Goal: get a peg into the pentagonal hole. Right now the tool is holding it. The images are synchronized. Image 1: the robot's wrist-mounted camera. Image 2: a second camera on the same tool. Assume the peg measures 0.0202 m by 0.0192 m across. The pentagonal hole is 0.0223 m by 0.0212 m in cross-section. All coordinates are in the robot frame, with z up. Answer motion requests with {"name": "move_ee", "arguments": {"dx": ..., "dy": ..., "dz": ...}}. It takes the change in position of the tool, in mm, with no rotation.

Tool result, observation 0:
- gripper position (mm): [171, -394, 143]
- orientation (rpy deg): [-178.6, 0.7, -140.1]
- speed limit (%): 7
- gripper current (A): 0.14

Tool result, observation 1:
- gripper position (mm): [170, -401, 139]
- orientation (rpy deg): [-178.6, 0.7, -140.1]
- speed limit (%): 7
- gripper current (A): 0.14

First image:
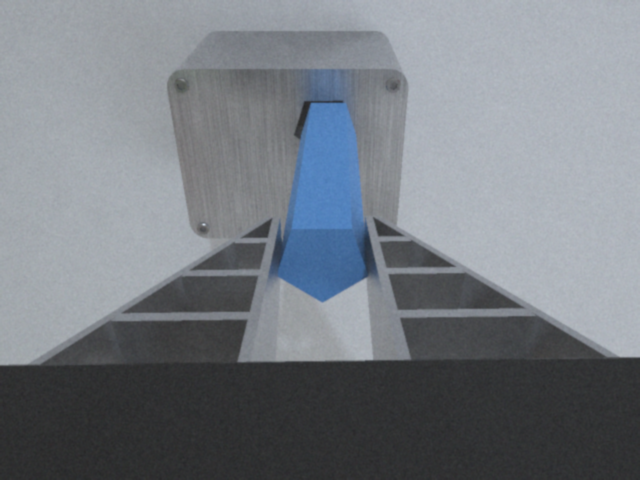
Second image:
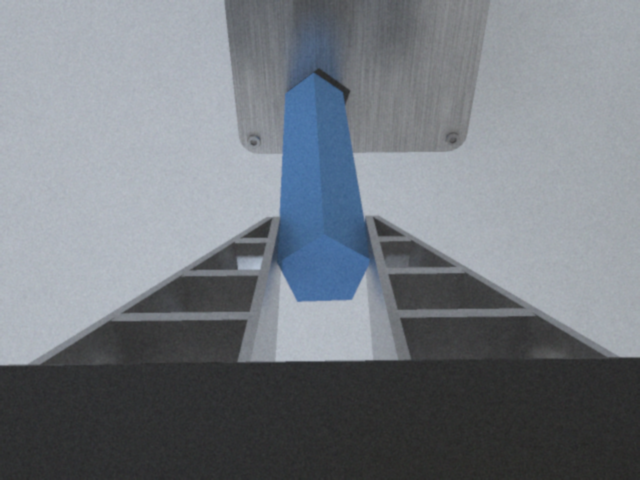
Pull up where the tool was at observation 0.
[171, -394, 143]

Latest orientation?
[-178.6, 0.7, -140.1]
